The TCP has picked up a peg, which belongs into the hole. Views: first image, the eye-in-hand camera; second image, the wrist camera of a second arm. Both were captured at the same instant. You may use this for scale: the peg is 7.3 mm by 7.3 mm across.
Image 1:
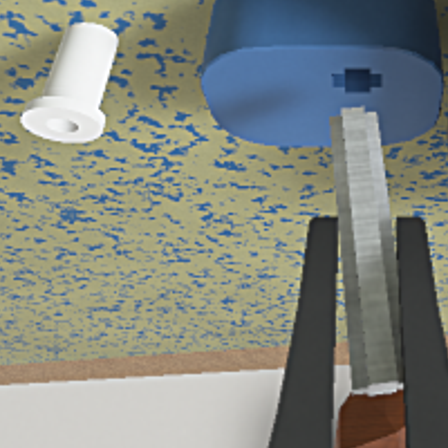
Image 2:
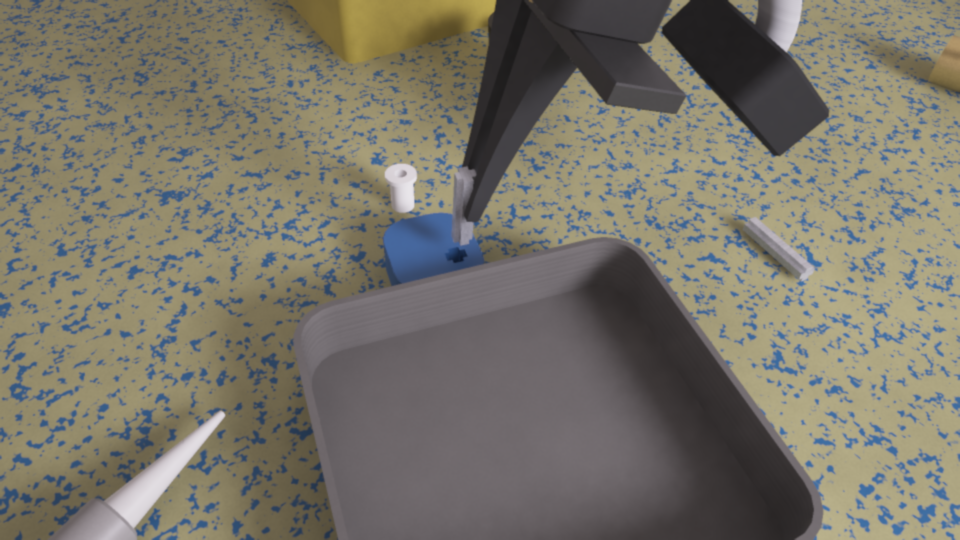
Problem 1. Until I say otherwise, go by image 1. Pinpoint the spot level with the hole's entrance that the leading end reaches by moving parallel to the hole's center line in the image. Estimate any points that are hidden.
(353, 73)
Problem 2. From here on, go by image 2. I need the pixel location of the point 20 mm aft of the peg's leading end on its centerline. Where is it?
(464, 201)
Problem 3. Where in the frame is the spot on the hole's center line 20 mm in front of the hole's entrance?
(455, 216)
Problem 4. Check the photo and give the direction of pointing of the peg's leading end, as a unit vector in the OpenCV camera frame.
[-0.06, 0.62, 0.78]
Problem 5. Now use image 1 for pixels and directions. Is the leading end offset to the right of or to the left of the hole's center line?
Left
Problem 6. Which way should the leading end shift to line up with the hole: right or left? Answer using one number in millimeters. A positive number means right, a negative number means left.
1
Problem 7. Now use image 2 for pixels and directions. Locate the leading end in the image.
(461, 237)
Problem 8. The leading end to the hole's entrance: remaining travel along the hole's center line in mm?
8 mm
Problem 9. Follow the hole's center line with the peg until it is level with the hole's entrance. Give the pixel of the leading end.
(461, 252)
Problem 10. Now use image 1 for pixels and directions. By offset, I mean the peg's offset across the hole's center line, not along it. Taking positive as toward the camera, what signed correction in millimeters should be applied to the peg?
-2 mm
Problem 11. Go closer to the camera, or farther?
Farther.
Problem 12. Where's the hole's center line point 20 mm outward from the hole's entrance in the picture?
(357, 207)
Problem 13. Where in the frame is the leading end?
(353, 119)
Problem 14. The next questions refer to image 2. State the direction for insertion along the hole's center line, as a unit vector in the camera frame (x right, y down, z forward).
[-0.02, 0.70, 0.71]
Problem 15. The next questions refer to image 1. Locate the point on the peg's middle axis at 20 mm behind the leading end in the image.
(368, 261)
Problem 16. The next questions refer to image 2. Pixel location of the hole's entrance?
(456, 254)
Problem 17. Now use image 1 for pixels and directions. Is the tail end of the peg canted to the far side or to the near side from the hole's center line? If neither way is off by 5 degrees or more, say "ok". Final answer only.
ok
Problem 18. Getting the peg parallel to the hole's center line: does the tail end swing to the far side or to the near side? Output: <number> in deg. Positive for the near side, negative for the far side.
0
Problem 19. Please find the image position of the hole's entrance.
(357, 80)
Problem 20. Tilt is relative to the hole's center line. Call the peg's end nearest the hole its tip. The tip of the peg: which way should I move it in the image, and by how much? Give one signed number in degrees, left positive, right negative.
-6°
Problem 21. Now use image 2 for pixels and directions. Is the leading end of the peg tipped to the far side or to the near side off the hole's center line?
Far side
